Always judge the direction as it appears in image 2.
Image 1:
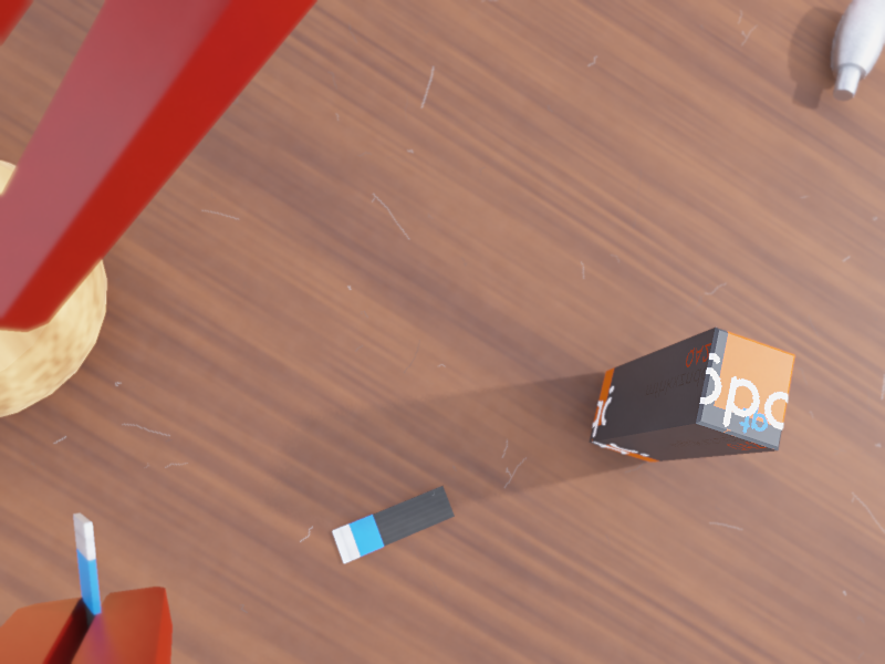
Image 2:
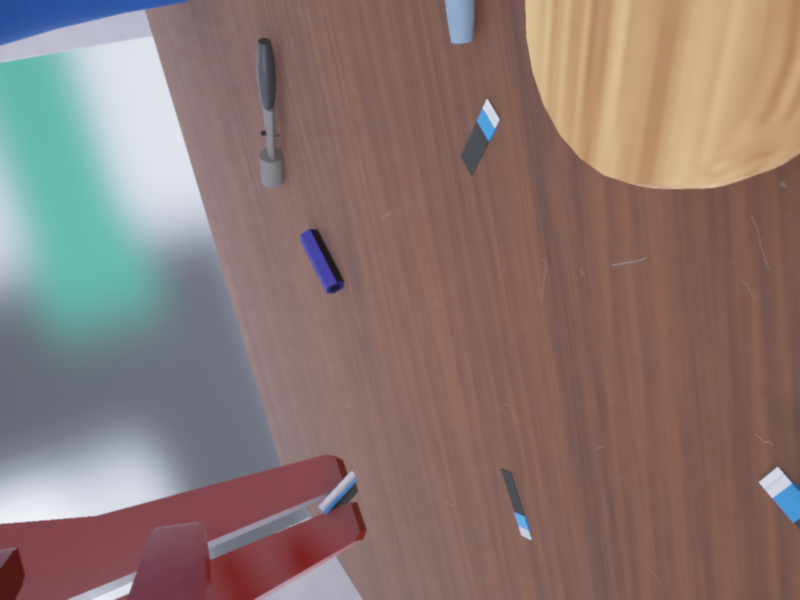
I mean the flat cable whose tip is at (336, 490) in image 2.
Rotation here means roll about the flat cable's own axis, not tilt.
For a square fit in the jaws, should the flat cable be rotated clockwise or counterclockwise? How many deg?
clockwise, 26.7 deg
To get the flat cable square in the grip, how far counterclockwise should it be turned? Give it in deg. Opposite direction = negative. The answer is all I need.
-26.7
